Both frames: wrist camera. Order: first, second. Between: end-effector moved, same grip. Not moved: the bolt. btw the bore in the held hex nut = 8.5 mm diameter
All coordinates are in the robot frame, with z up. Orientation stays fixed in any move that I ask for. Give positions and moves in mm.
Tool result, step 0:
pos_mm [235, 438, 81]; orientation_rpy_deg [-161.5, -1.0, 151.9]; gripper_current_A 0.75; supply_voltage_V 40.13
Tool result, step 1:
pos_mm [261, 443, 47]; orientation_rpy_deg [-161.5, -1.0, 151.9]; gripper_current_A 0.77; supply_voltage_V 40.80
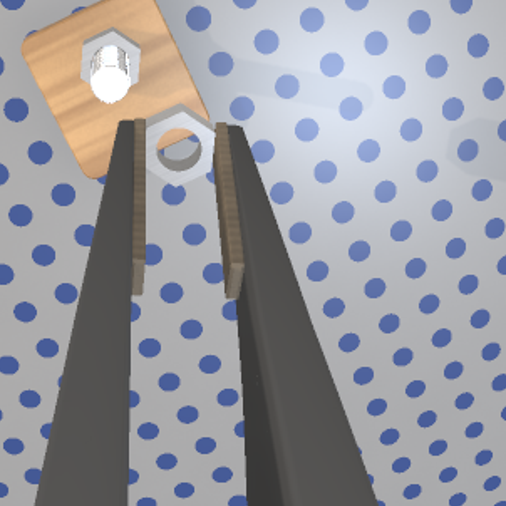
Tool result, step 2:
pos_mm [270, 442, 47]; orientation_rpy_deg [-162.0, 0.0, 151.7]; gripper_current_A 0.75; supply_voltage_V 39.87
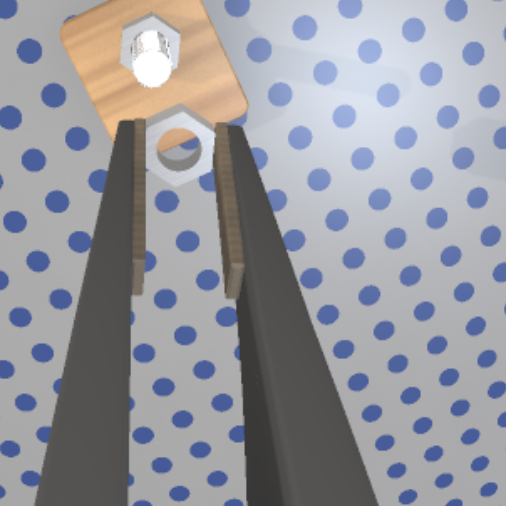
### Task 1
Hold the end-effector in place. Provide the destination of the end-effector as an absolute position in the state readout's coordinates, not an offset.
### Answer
[270, 442, 47]
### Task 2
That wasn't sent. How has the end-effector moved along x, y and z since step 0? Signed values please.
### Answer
[35, 4, -34]
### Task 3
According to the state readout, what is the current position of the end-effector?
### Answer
[270, 442, 47]
